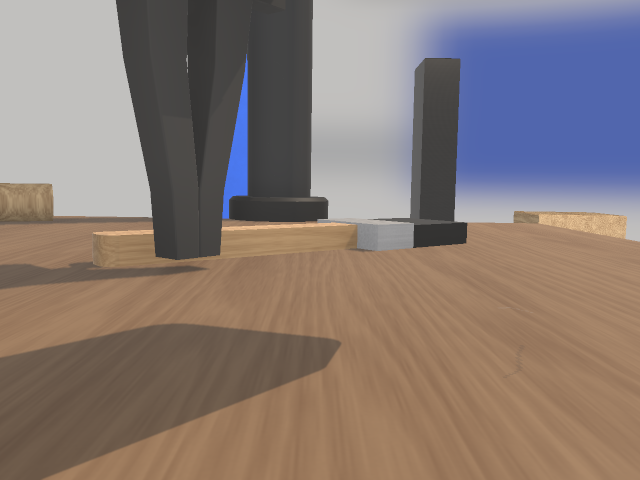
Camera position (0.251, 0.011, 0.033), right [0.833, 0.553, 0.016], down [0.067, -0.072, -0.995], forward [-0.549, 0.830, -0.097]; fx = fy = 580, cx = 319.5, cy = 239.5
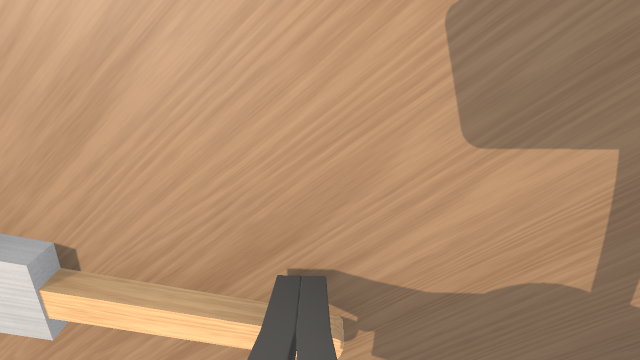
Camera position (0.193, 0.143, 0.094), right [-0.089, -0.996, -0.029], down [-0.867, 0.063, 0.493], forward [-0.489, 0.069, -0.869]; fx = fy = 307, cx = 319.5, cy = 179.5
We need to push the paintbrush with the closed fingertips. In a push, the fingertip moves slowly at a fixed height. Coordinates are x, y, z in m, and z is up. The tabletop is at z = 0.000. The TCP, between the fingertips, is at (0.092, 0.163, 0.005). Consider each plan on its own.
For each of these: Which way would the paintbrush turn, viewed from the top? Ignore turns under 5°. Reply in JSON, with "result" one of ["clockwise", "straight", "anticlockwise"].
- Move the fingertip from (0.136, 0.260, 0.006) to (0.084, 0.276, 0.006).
{"result": "anticlockwise"}
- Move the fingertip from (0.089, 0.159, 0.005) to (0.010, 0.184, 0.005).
{"result": "clockwise"}
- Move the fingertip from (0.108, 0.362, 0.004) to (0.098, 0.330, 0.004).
{"result": "straight"}
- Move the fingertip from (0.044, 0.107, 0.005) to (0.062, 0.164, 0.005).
{"result": "straight"}
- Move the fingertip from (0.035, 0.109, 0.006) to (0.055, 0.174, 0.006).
{"result": "straight"}
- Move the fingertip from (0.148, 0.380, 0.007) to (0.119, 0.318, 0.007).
{"result": "straight"}
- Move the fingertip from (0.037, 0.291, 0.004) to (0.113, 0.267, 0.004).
{"result": "clockwise"}
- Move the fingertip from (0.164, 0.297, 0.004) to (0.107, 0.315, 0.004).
{"result": "anticlockwise"}
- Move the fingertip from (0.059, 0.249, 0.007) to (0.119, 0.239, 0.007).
{"result": "anticlockwise"}
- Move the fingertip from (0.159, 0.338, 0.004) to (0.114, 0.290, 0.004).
{"result": "anticlockwise"}
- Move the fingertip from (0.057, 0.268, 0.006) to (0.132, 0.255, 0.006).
{"result": "anticlockwise"}
